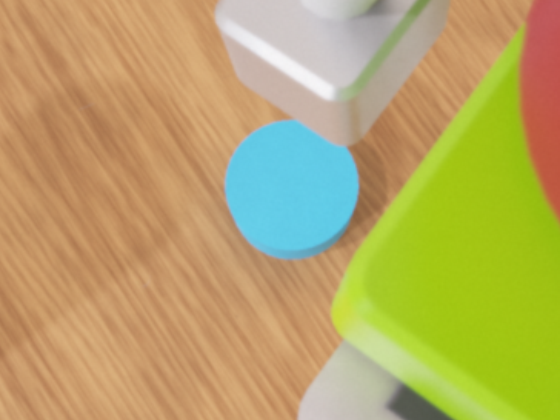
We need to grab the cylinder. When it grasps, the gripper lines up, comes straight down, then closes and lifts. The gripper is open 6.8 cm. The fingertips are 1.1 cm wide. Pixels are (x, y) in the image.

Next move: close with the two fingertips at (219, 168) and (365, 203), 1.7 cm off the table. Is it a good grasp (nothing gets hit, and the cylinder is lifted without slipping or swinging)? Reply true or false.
true
